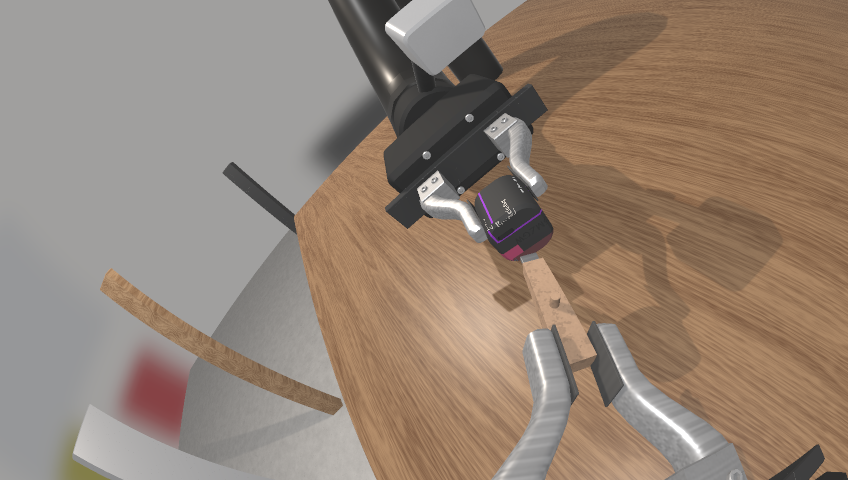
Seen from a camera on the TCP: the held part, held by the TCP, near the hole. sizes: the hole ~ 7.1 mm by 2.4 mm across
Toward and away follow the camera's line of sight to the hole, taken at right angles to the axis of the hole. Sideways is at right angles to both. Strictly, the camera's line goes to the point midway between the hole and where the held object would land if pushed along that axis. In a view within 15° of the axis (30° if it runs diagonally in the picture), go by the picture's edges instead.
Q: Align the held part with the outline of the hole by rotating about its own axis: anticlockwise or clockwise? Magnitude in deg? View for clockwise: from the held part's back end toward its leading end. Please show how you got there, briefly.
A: Across its leading end, its midline runs from [519, 258] to [536, 253]
Matched to the hole, that would run from [520, 260] to [535, 251]
So it's rolled about 27° clockwise
So: Anticlockwise, 27 deg
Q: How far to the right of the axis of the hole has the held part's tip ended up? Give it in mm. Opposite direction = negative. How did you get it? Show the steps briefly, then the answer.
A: Leading end at [528, 255], hole at [506, 234]
Gap along the axis ≈ 13.5 mm
Pushed straight in, it lands at [516, 232]
Its miss has a component of 10.1 px to the right
Scale that way ≈ 2.59 px/mm
Offset = 10.1 / 2.59 = 3.9 mm
So: 3.9
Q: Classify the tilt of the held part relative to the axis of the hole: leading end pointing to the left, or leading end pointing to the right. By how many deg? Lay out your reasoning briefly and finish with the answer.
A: Leading end at [528, 255]
30 mm back along its center line: [559, 324]
If it were straight, that would be at [560, 325]
The difference has a component of 0.6 px to the left
At about 3.4 px/mm, that's 0.6 / 3.4 = 0.2 mm
Its back end leans asin(0.2 / 30) = 0° that way
So: 0 deg
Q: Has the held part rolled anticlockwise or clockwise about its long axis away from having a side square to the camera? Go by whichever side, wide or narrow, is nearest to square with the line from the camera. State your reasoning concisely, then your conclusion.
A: Across its leading end, its midline runs from [519, 258] to [536, 253]
Square to the camera, that would run from [520, 259] to [536, 251]
So it's rolled about 18° clockwise
So: Clockwise
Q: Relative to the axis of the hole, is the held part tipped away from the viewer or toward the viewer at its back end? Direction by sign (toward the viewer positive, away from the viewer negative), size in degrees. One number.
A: 1
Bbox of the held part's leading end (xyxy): [519, 252, 536, 259]
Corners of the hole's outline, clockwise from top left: [496, 238], [512, 227], [515, 230], [500, 241]
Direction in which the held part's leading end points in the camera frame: [-0.09, -0.63, 0.77]
